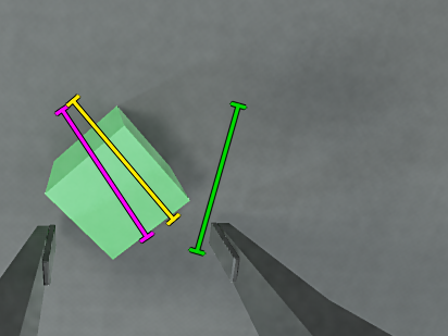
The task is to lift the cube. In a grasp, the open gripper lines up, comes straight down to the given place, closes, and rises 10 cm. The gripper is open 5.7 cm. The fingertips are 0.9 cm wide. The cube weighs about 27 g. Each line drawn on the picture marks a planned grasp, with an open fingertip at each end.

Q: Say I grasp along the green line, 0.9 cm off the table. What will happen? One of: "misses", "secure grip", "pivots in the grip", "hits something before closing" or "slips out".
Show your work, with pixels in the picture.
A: Open fingertips: (196, 251) and (238, 105)
Way in: clear.
Between the pads: nothing. They close 1.1 cm to the side of it.
Answer: misses
